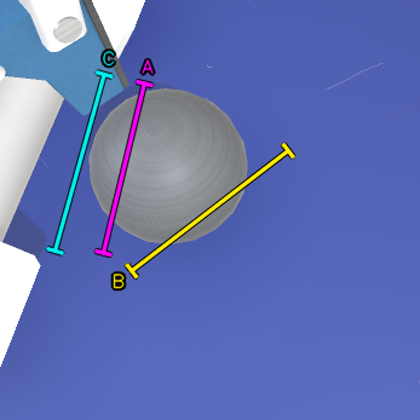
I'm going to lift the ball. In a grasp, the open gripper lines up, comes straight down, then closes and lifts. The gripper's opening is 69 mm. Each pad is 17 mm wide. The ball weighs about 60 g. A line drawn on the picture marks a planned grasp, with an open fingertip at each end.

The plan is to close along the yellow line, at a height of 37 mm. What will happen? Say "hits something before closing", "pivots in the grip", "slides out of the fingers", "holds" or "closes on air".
slides out of the fingers
